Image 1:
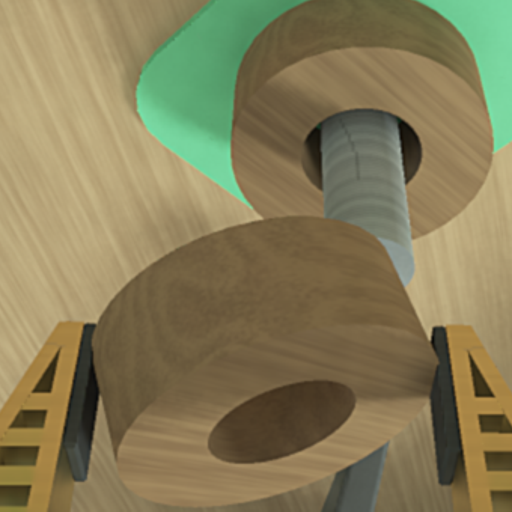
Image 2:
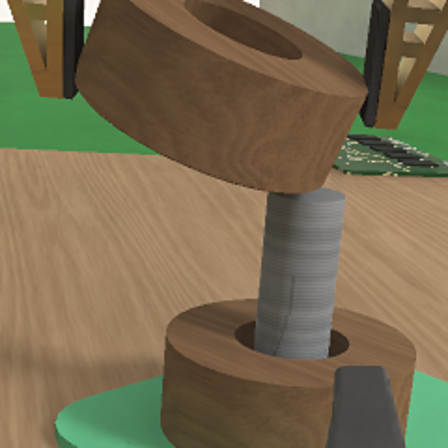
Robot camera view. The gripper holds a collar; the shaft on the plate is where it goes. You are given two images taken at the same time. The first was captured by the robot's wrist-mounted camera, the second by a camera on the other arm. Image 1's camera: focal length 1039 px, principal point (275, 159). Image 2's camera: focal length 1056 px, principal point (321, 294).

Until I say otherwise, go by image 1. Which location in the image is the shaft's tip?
(370, 269)
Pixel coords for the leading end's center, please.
(246, 316)
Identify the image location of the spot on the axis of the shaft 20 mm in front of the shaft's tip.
(380, 393)
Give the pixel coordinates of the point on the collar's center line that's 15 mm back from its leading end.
(282, 422)
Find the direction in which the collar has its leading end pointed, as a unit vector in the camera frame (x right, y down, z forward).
[-0.30, -0.72, 0.62]
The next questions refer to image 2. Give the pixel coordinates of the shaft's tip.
(307, 192)
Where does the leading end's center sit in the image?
(203, 125)
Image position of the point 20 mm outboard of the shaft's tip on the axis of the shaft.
(320, 56)
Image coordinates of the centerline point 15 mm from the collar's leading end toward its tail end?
(243, 30)
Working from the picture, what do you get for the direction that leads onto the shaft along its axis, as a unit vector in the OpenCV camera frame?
[-0.10, 0.95, 0.30]
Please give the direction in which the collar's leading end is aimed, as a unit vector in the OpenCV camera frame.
[-0.42, 0.82, 0.39]
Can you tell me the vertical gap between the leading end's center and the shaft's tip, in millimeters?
9 mm
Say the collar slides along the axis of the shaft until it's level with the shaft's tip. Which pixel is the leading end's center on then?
(199, 183)
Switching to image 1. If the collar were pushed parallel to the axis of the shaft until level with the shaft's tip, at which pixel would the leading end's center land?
(248, 267)
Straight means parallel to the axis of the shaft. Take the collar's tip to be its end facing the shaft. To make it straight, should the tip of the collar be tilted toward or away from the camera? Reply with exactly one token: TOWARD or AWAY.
AWAY
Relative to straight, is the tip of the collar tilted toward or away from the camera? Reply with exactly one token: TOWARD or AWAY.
TOWARD
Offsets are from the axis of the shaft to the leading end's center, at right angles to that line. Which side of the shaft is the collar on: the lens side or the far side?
the lens side
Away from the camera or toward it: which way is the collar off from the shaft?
toward
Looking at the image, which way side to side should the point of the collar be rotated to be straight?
Right
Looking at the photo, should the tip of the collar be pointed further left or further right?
It should be pointed further right.
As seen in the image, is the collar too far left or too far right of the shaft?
Too far left
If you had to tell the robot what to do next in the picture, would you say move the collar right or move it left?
I'd say move it right.
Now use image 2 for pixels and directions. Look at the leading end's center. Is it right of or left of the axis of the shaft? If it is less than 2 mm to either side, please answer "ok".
left
